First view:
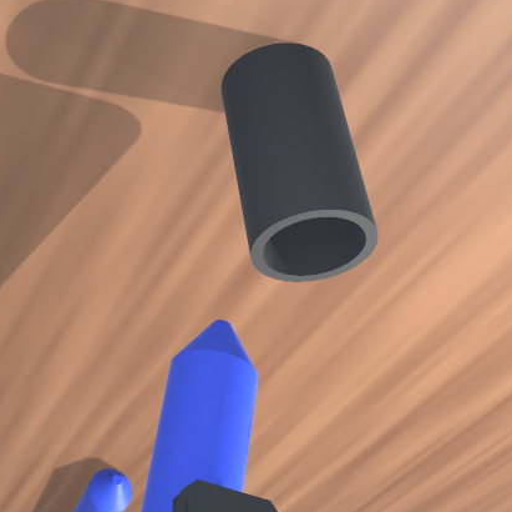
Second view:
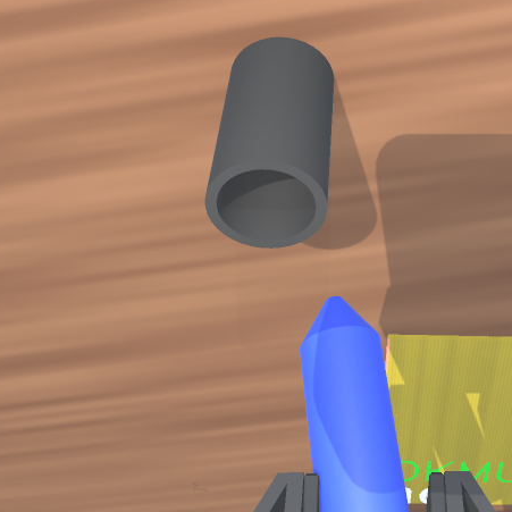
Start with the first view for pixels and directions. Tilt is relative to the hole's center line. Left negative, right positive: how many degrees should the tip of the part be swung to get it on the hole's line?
-16°

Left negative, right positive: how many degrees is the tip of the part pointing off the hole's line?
16°

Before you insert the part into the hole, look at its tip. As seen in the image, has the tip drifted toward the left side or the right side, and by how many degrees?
The right side, 16 degrees

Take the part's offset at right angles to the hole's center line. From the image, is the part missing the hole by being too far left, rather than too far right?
Yes

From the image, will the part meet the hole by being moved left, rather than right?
No

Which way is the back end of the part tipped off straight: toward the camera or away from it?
The back end is tipped toward the camera.

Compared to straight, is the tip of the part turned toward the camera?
No

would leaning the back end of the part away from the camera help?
yes
